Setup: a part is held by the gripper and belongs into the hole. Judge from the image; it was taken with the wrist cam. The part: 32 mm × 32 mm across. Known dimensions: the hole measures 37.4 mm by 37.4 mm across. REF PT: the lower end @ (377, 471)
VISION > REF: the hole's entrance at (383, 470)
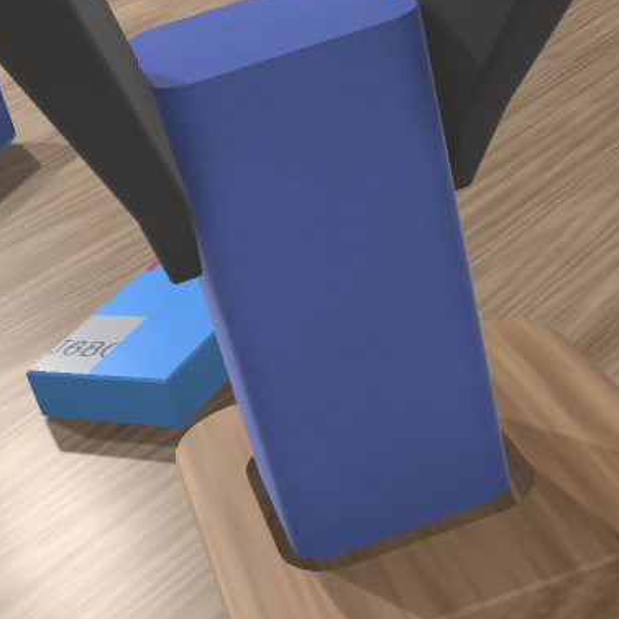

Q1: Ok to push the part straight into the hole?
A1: Yes. It's lined up and straight, so guide it straight in.

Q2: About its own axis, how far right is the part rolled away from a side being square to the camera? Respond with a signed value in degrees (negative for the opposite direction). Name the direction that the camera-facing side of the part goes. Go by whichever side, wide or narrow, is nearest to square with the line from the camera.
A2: 10

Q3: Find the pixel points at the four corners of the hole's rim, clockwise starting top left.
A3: (236, 451), (457, 375), (554, 493), (293, 586)

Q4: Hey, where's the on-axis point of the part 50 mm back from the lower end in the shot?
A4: (295, 151)

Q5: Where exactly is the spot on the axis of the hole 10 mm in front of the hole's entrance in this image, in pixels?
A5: (369, 413)

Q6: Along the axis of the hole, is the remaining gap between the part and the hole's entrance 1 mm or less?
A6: Yes

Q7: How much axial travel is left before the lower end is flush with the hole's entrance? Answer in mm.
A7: 0.2 mm

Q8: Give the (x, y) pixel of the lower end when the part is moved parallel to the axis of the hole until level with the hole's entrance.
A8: (378, 473)

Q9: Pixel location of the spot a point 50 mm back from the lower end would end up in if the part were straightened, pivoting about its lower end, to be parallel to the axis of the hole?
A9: (297, 150)
